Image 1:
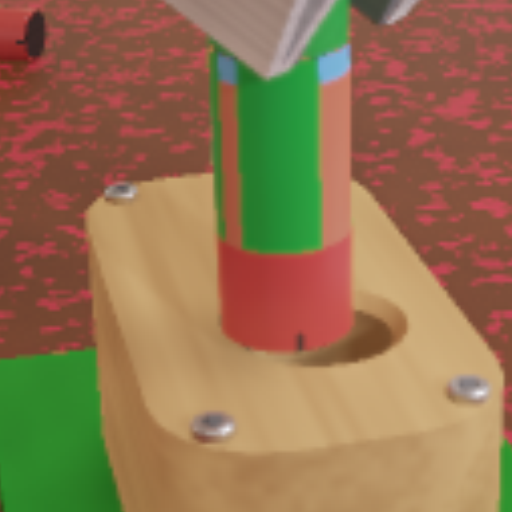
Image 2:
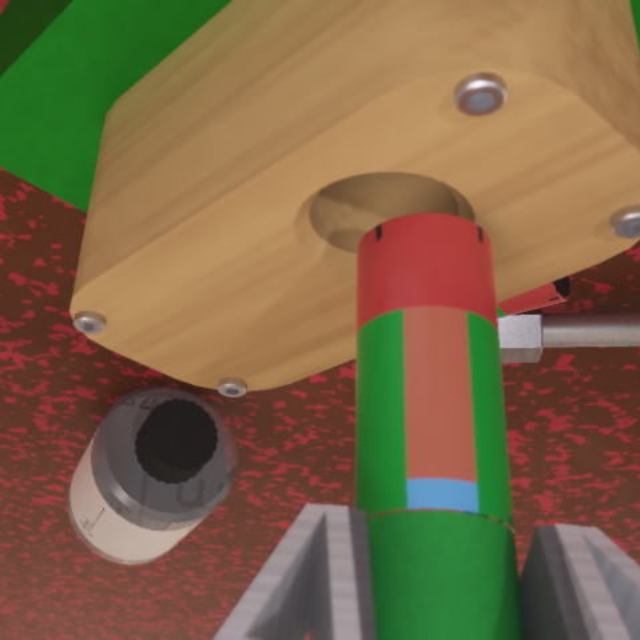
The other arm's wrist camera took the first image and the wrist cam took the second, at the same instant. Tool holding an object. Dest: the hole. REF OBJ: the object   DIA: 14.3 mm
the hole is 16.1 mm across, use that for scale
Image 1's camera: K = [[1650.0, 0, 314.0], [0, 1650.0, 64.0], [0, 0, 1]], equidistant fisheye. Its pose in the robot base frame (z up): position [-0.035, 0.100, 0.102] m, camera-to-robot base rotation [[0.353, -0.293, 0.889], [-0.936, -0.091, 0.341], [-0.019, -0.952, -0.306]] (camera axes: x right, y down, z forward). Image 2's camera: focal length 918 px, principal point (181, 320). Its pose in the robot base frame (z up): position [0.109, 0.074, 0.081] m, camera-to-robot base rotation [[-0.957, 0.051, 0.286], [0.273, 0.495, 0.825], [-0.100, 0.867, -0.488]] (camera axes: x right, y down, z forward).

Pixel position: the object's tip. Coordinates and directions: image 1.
(286, 324)
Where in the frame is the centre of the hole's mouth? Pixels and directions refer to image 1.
(319, 324)
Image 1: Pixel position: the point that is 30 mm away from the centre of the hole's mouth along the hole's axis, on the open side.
(314, 63)
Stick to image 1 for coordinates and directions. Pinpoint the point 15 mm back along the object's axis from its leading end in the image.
(282, 195)
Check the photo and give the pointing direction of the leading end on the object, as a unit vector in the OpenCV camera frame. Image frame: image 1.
[0.02, 0.95, 0.31]
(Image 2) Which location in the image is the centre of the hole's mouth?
(382, 227)
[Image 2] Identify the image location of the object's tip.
(423, 248)
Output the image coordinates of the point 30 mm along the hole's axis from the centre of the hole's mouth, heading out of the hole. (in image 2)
(385, 488)
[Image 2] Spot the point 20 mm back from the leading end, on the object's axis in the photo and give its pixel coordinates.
(428, 416)
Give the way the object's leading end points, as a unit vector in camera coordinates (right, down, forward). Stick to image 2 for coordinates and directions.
[0.10, -0.87, 0.49]
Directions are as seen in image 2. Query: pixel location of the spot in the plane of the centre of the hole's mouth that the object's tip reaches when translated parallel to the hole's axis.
(422, 236)
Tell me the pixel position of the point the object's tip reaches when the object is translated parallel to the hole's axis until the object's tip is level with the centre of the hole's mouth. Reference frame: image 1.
(286, 338)
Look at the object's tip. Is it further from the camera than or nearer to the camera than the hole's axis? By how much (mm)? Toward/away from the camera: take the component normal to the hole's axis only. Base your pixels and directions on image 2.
2.0 mm further
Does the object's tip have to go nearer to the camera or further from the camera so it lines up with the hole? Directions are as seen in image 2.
nearer
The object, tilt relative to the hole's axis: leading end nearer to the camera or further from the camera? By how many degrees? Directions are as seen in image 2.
0 degrees
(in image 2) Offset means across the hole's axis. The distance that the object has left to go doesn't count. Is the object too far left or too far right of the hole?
right
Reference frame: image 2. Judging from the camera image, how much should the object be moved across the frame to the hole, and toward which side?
4.2 mm toward the left
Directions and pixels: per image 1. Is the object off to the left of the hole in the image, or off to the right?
It's off to the left.
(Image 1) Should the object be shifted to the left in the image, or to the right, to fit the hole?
It should be shifted to the right.
